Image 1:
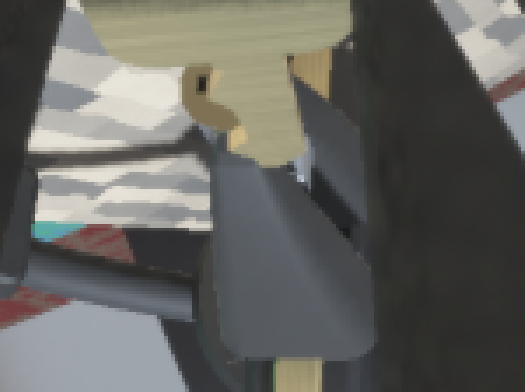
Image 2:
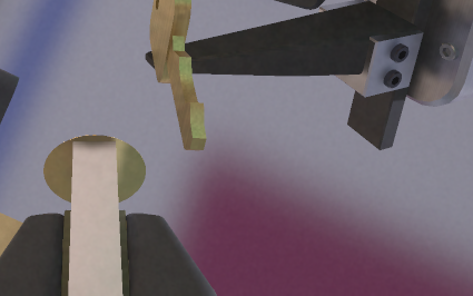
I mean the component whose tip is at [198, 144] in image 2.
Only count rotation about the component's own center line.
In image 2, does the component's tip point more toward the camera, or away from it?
toward
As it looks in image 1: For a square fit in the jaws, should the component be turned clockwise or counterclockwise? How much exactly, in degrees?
clockwise, 3.1°
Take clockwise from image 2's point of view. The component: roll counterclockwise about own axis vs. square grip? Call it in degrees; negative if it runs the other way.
-3.1
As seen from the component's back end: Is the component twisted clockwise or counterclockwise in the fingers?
counterclockwise
